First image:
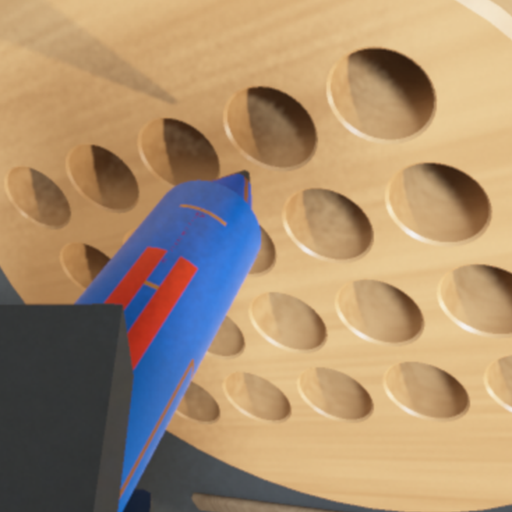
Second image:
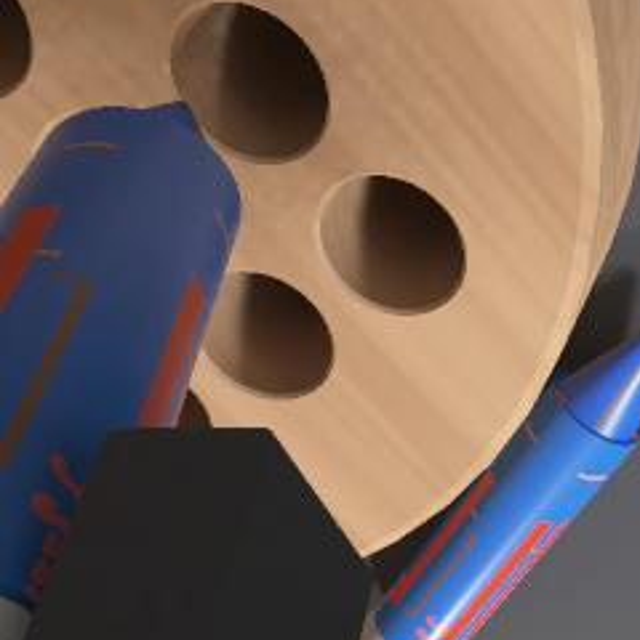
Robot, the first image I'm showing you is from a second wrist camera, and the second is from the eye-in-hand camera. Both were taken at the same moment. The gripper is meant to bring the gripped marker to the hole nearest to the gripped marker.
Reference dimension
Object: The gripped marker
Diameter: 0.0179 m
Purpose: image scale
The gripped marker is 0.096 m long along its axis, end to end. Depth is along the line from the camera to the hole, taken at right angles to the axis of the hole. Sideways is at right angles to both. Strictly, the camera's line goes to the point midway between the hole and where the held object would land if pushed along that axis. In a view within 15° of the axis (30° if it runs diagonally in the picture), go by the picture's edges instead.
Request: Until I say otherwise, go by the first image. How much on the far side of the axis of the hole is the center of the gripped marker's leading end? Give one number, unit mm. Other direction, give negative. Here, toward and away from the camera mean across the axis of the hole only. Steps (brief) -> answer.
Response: The first image: leading end at [245, 174], hole at [269, 129]
The second image: leading end at [182, 108], hole at [247, 84]
Let g be the gap along the axis, d the offset away from the first image's camera, and s the offset to the right in the first image
s ≈ 1.1 mm
In the first image it looks 9.3 mm out along the axis: 0.66 g + 0.75 d = 9.3
In the second image it looks -1.3 mm across the axis (down is positive): -0.81 d + 0.59 s = -1.3
Solving: g = 11.4 mm, d = 2.4 mm
So: +2.4
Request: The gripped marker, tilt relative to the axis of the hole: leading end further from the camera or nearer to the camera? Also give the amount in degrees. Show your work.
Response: Leading end at [245, 174]
50 mm back along its center line: [138, 332]
If it were straight, that would be at [101, 379]
The difference has a component of 48.7 px nearer to the camera
At about 3.77 px/mm, that's 48.7 / 3.77 = 12.9 mm
Its tail end leans asin(12.9 / 50) = 15° that way, so its leading end points further from the camera
So: Further, 15°
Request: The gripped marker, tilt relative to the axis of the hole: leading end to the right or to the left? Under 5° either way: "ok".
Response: ok
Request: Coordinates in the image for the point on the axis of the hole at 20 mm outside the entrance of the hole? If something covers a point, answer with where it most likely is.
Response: [225, 191]
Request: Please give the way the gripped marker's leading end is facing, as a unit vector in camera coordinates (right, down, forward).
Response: [0.29, -0.42, 0.86]
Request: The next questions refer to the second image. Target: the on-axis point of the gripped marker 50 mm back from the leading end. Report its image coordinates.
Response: [71, 343]
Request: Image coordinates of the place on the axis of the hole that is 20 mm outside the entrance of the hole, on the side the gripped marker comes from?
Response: [169, 131]
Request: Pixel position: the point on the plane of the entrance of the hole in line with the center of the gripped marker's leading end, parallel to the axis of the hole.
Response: [225, 83]
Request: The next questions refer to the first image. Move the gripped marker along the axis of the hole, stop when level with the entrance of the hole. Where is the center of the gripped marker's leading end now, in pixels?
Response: [268, 140]
